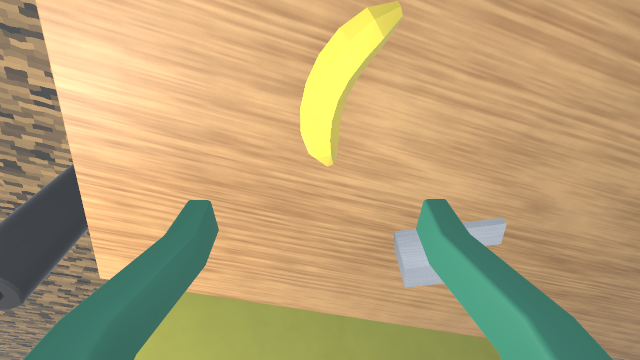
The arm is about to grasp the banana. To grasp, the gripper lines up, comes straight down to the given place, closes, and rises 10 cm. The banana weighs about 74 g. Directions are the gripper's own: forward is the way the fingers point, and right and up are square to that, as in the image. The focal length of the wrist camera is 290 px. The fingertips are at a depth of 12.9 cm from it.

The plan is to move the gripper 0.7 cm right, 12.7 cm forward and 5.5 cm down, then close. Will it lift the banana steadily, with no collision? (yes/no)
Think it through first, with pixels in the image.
Open fingertips: [274, 163] and [374, 163]
Their height above the table: 1.2 cm
Way in: clear.
The fingers overlap it by 0.9 cm from their tips.
They meet a corner or a slope.
That's too steep for friction to hold.
Answer: no
